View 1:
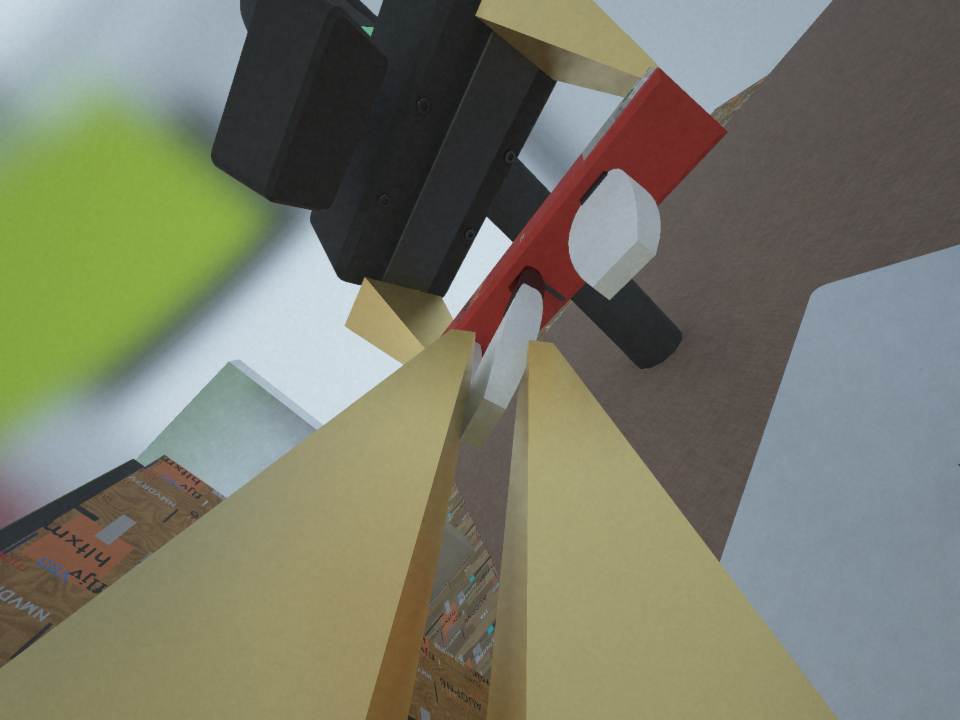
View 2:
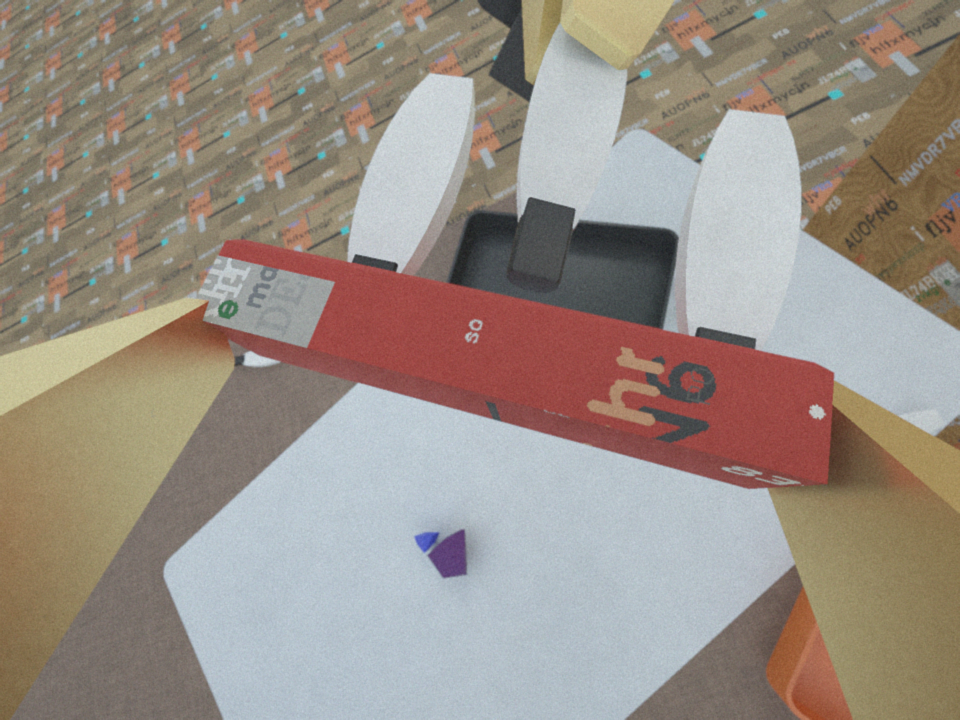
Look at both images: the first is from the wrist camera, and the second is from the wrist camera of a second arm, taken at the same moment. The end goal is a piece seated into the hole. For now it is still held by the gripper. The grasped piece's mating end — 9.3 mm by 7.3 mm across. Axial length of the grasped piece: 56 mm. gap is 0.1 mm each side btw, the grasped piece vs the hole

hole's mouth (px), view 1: (524, 282)
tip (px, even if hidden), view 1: (527, 287)
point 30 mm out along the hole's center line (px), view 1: (515, 341)
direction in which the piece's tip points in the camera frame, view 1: [0.21, -0.49, 0.84]
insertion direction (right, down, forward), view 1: [0.15, -0.56, 0.81]
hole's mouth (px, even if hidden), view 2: (533, 316)
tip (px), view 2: (532, 281)
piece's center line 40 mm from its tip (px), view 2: (580, 83)
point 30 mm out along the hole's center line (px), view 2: (574, 168)
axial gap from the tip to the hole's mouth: 0.0060 m
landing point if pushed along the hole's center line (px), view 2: (523, 313)
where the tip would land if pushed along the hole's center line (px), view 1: (528, 277)
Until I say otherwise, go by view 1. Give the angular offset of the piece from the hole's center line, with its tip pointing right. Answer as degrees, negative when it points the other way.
+4
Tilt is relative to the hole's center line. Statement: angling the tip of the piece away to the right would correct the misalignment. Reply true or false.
false
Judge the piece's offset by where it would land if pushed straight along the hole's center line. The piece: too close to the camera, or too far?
Too close
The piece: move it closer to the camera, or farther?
Farther
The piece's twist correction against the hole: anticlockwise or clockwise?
The twist correction is clockwise.
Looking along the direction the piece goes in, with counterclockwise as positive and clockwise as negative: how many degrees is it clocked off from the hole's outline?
11°
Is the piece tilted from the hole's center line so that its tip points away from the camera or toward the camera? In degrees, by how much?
away, 4 degrees
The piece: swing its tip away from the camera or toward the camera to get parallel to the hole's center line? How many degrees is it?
toward, 4 degrees
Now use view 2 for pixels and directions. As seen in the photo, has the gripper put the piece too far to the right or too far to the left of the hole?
It has put it too far to the left.
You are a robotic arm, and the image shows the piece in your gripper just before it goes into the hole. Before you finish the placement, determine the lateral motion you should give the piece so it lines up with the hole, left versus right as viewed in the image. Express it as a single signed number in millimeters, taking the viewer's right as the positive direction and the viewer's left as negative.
+1.7 mm
